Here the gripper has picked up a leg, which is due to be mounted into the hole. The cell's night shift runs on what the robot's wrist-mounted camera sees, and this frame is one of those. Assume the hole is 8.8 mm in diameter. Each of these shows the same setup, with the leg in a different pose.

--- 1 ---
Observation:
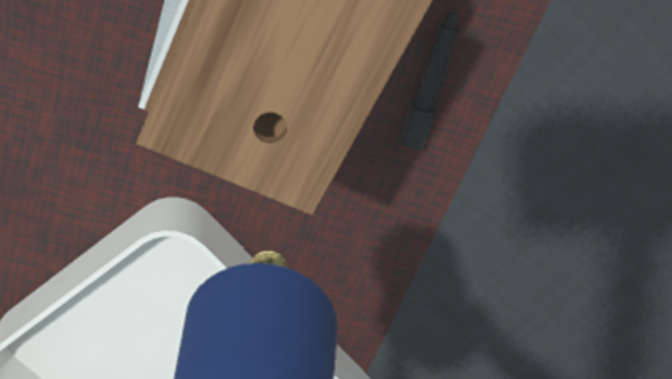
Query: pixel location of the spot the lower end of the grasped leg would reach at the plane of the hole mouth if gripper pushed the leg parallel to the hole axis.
[270, 128]

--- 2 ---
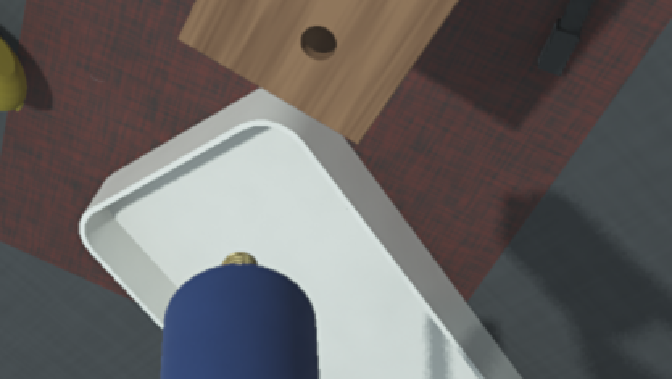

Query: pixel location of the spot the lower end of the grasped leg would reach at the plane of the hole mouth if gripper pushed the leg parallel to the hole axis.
[307, 115]

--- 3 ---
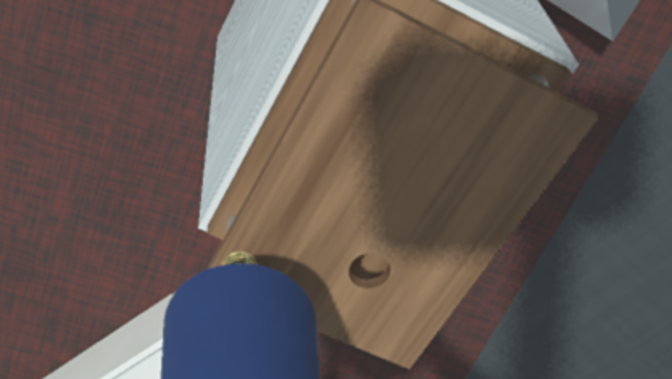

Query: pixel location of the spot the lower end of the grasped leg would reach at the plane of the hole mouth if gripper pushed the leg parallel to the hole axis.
[240, 265]

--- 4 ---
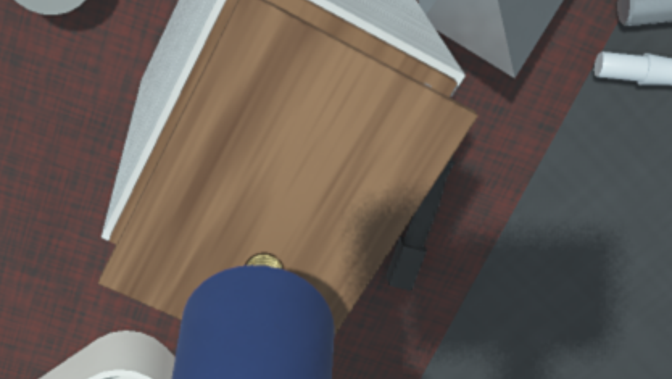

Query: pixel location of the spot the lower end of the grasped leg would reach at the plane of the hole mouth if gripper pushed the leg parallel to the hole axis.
[264, 265]

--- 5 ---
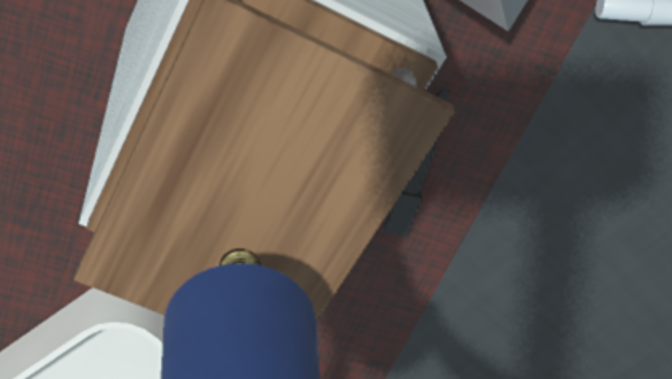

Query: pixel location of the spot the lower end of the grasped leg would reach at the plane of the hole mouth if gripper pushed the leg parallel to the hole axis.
[240, 266]

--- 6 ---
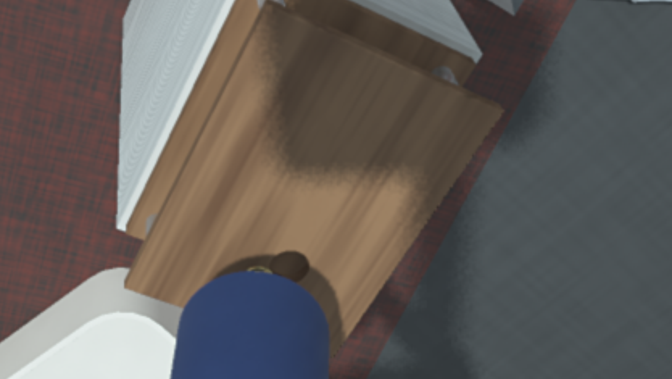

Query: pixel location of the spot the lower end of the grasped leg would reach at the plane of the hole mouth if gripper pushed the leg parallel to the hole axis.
[257, 274]

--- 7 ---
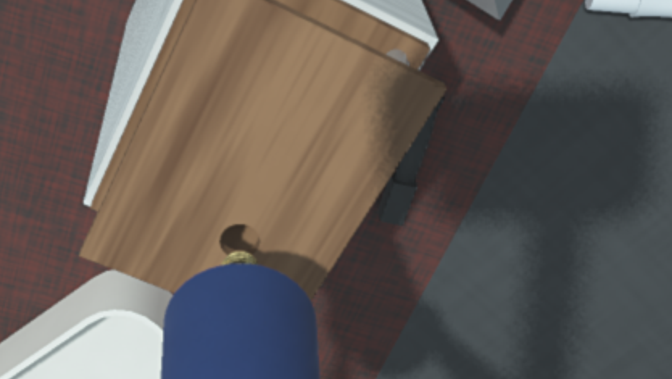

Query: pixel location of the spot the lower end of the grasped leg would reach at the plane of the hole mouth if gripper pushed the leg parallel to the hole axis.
[240, 242]

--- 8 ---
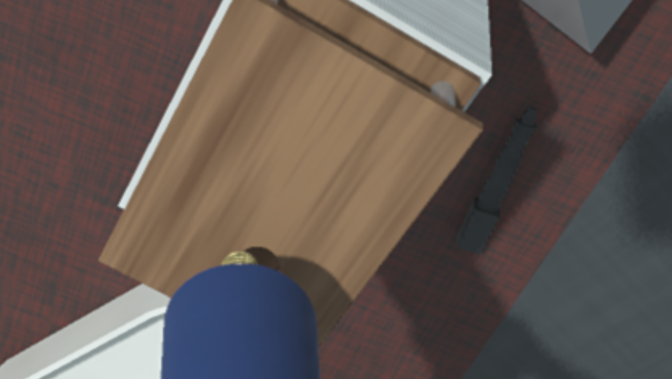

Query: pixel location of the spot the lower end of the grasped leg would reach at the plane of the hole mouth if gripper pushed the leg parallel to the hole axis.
[241, 262]
